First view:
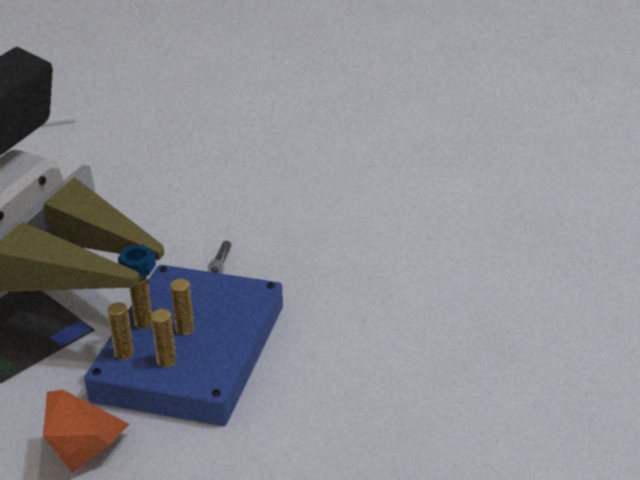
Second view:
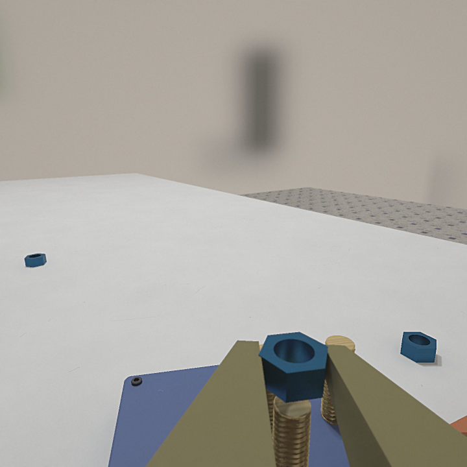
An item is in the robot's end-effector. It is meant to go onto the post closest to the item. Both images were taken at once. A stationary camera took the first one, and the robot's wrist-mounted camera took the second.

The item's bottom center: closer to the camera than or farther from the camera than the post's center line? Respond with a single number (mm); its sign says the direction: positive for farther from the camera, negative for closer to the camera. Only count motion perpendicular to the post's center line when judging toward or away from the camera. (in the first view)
-0.8
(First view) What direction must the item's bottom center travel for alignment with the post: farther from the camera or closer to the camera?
farther
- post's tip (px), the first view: (137, 277)
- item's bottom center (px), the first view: (138, 268)
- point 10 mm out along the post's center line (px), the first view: (135, 261)
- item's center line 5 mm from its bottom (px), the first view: (136, 260)
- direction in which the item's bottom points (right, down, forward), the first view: [0.02, 0.82, 0.58]
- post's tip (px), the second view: (292, 402)
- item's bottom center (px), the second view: (292, 379)
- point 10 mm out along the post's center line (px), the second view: (293, 369)
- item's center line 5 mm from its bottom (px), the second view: (293, 362)
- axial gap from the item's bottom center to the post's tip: 6.4 mm
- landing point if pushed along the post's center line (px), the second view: (291, 399)
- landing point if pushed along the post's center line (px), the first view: (139, 278)
